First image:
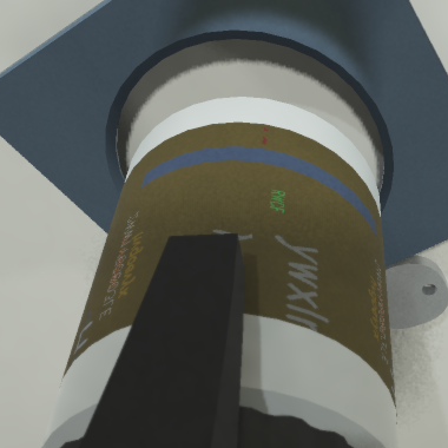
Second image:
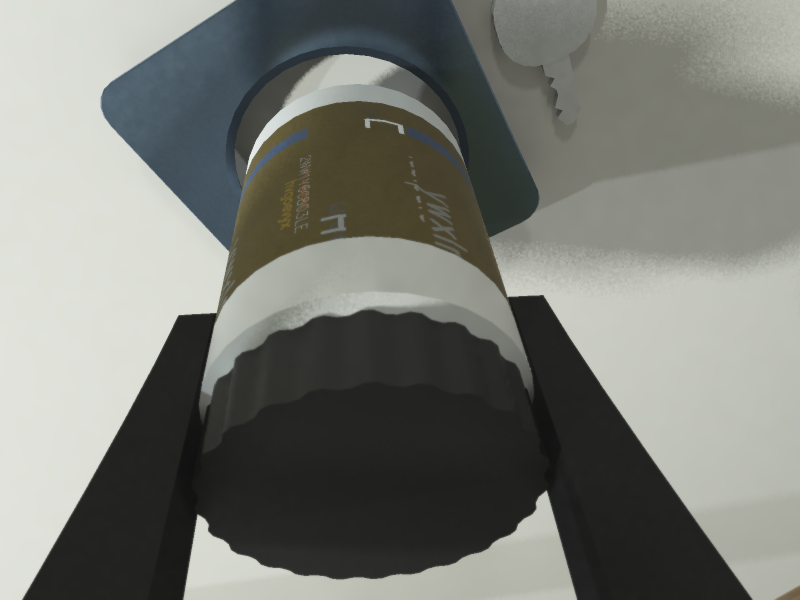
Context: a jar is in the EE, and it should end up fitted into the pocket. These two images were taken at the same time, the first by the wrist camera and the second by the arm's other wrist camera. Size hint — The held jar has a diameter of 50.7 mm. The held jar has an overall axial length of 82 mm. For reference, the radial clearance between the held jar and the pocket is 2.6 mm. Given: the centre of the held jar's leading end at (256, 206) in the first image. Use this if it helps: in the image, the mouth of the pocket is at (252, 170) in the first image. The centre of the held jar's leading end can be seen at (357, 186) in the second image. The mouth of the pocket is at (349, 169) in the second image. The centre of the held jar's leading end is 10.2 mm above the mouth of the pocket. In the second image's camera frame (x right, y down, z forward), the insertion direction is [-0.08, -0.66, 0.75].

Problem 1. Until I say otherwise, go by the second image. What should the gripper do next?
It's lined up and straight, so push it straight in.
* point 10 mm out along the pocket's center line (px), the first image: (249, 199)
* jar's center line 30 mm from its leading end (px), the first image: (245, 309)
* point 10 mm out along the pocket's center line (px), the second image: (350, 190)
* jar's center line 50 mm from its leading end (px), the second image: (365, 335)
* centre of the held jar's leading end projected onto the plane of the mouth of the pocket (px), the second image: (356, 164)
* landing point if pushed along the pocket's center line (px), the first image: (259, 177)
